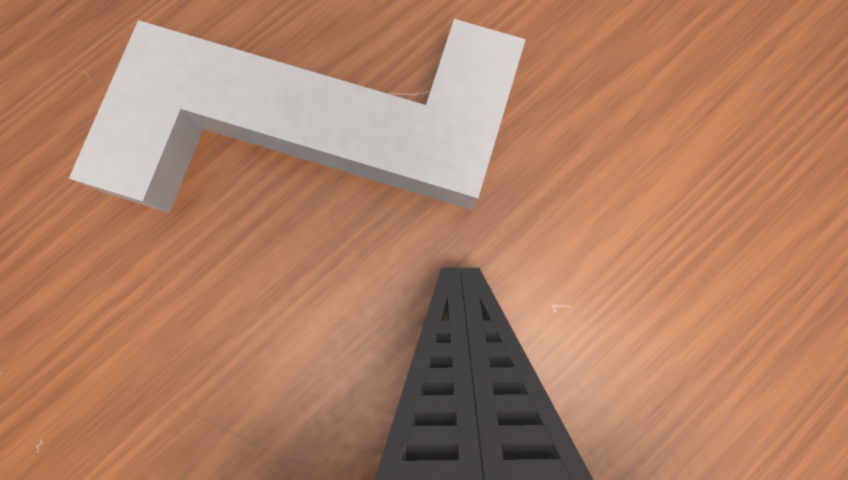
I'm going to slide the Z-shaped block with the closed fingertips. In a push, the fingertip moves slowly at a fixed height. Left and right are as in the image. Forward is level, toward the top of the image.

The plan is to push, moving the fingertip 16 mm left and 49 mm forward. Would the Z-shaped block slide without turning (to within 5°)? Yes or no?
No
